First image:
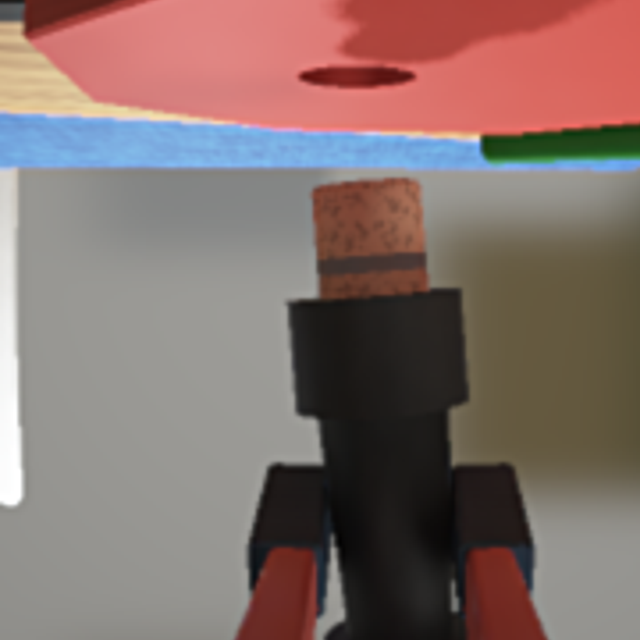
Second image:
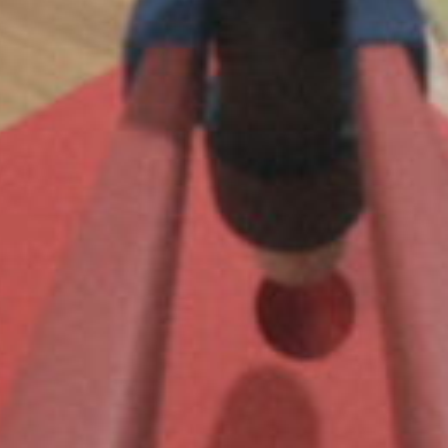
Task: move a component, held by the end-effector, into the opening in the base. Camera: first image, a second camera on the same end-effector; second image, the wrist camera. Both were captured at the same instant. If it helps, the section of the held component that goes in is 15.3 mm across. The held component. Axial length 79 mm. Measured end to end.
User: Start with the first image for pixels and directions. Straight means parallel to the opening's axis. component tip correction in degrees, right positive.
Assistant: 4

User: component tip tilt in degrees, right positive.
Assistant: -4

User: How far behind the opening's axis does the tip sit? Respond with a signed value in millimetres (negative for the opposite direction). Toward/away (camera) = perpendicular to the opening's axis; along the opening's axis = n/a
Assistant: 2

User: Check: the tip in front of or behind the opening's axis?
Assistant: behind

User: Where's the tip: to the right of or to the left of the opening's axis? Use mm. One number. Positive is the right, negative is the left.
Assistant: 1

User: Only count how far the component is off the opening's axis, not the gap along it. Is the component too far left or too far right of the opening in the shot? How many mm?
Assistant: Right, 1 mm
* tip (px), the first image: (365,184)
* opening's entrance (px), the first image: (357,77)
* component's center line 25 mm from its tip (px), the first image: (379,362)
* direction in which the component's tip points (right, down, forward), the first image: [-0.08, -1.00, 0.06]
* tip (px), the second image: (298,239)
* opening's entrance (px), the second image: (304,306)
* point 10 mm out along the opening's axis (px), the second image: (305,269)
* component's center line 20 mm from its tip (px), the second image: (289,155)
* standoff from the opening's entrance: 15 mm
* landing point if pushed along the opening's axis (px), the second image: (297,296)
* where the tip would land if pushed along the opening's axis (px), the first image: (365,79)
